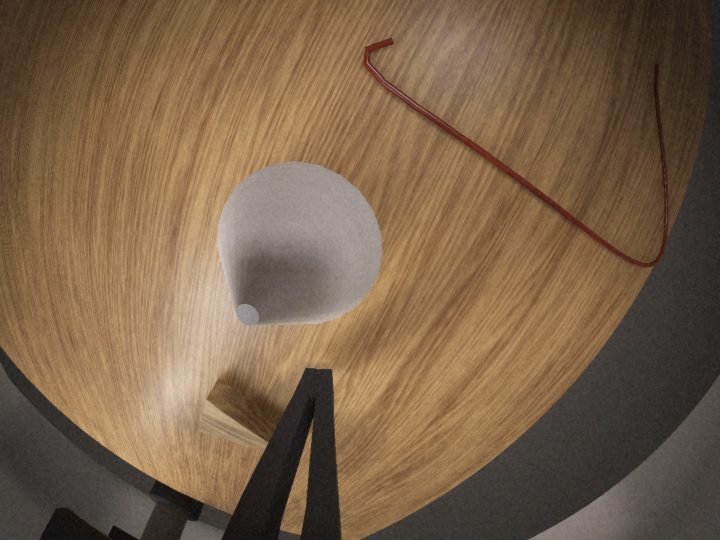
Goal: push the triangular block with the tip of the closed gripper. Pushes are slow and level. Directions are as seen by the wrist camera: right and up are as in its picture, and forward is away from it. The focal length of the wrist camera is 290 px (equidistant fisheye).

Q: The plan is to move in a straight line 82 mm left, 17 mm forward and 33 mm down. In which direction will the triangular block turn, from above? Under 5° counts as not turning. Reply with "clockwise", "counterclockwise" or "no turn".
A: counterclockwise

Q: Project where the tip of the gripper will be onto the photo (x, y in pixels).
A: (203, 406)
